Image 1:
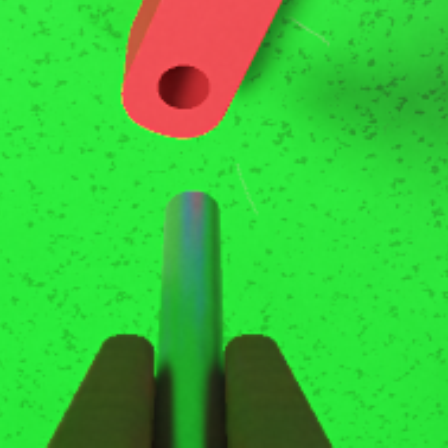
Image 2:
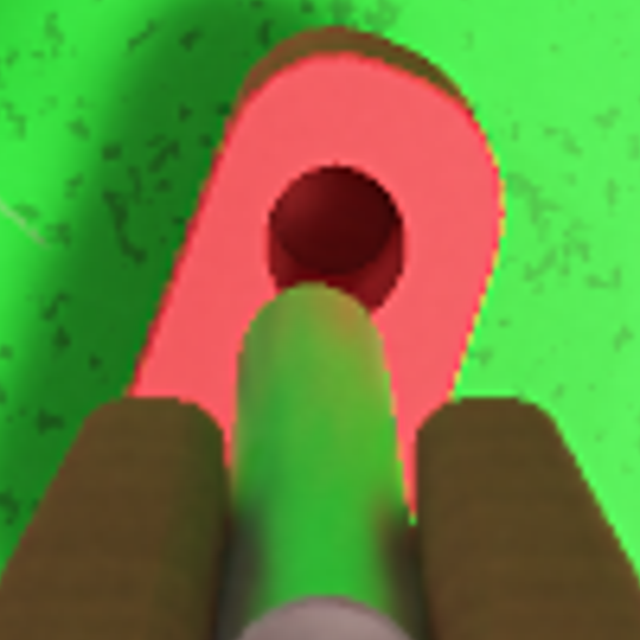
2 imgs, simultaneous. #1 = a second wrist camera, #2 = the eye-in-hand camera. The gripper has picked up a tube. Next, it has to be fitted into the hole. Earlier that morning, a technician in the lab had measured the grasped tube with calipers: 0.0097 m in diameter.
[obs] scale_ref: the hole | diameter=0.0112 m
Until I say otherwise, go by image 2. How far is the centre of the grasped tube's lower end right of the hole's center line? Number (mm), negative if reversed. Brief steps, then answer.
Tip at (311, 369), hole at (335, 244)
Gap along the axis ≈ 35.2 mm
Pushed straight in, it lands at (311, 257)
Its miss has a component of 24.1 px left
Scale that way ≈ 12.72 px/mm
Offset = 24.1 / 12.72 = 1.9 mm
=> -1.9
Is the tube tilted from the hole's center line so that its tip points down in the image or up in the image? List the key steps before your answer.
Tip at (311, 369)
30 mm back along its center line: (317, 534)
If it were straight, that would be at (312, 515)
The difference has a component of 18.7 px down in the image
At about 22.67 px/mm, that's 18.7 / 22.67 = 0.8 mm
Its back end leans asin(0.8 / 30) = 2° that way, so its tip points up in the image
=> up
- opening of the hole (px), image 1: (183, 87)
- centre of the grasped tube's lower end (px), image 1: (192, 213)
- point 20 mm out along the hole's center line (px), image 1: (182, 154)
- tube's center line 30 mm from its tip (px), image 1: (190, 377)
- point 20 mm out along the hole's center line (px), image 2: (338, 300)
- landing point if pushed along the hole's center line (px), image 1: (192, 83)
